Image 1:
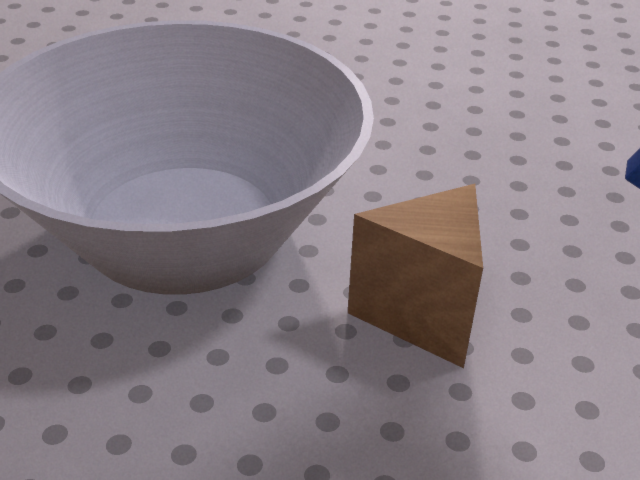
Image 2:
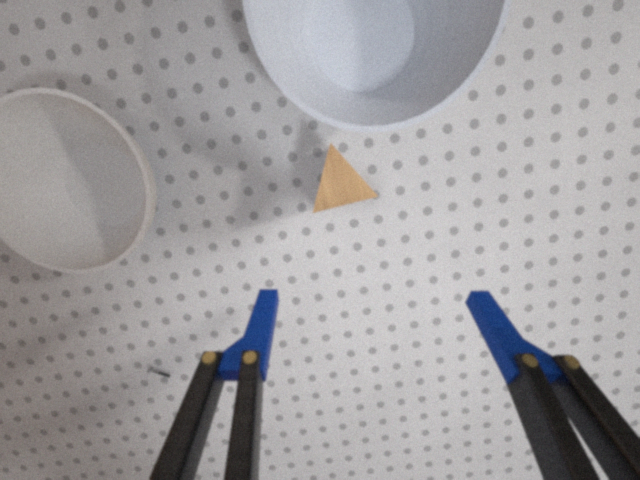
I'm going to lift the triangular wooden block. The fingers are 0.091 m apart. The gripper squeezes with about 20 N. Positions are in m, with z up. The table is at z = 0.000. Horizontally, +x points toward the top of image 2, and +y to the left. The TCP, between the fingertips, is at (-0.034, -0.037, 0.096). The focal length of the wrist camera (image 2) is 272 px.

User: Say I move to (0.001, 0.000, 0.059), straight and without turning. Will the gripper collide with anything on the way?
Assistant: No.
